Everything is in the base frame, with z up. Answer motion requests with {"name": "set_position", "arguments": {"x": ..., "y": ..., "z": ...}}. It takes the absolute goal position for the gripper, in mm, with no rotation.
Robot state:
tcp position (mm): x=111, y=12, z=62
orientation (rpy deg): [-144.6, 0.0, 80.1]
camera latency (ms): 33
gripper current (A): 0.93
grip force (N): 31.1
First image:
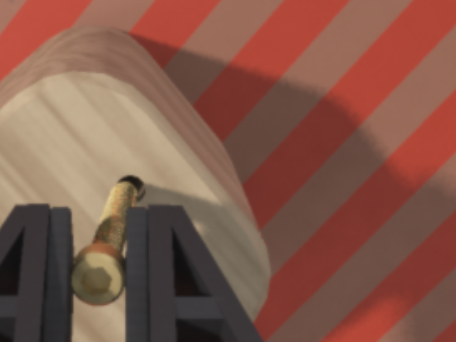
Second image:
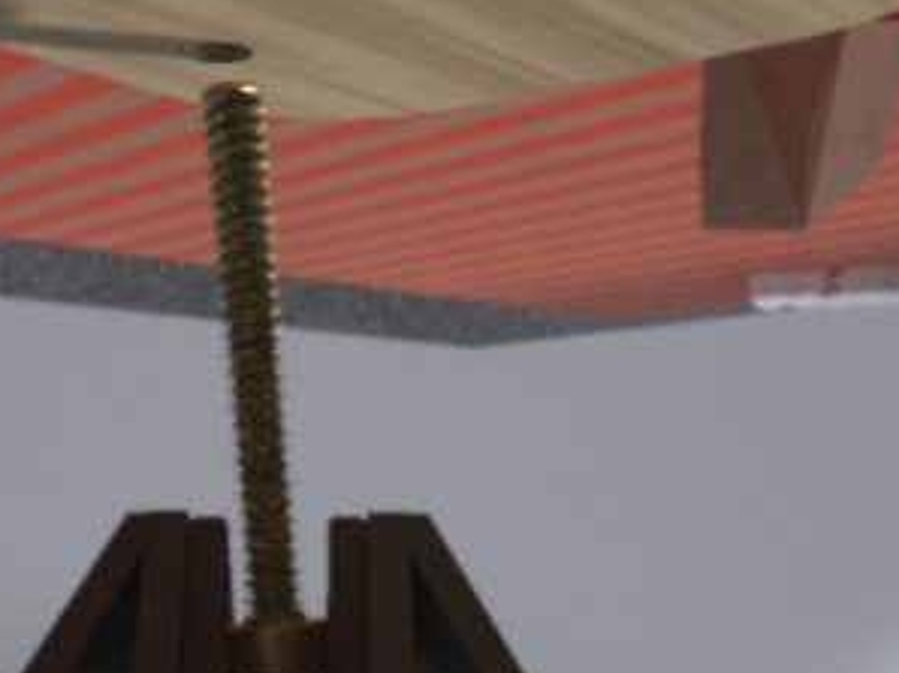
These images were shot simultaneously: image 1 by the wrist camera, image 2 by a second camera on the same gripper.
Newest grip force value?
31.1 N
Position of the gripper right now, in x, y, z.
x=111, y=12, z=62
